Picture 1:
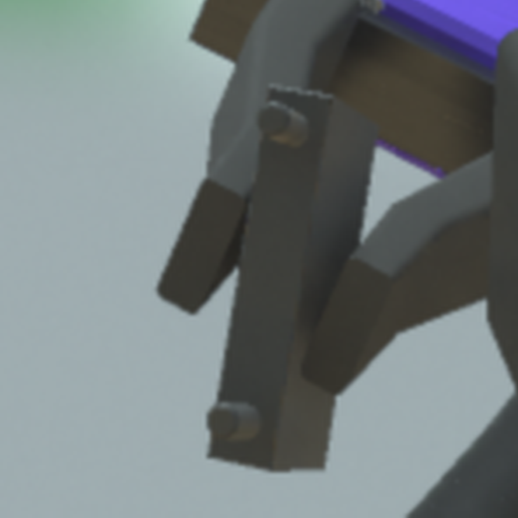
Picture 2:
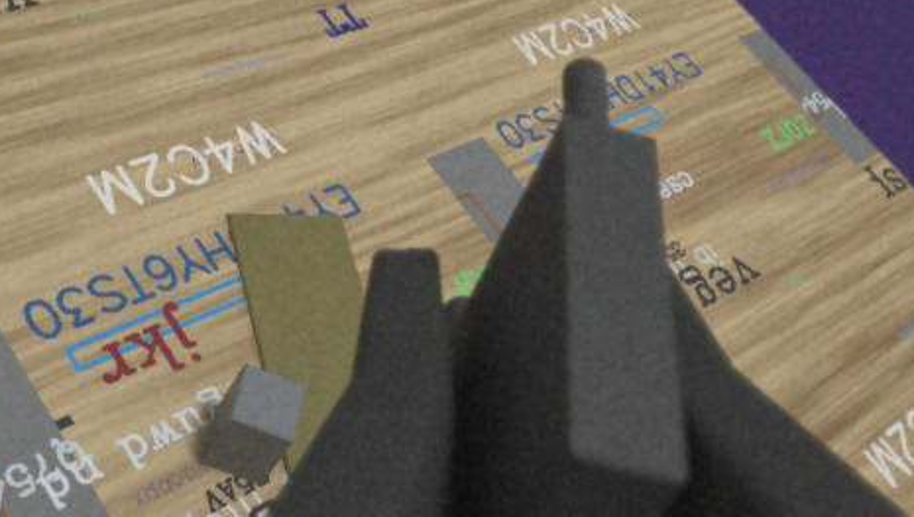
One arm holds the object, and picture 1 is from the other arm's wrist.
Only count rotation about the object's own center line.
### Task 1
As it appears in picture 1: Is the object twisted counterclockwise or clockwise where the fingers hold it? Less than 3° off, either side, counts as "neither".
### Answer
Counterclockwise
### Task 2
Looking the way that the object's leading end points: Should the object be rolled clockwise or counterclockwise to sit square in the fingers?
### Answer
Counterclockwise
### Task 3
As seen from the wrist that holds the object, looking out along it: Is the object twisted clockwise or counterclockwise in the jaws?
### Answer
Clockwise
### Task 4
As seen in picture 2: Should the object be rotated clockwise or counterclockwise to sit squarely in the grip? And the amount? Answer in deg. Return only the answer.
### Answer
Counterclockwise, 18°
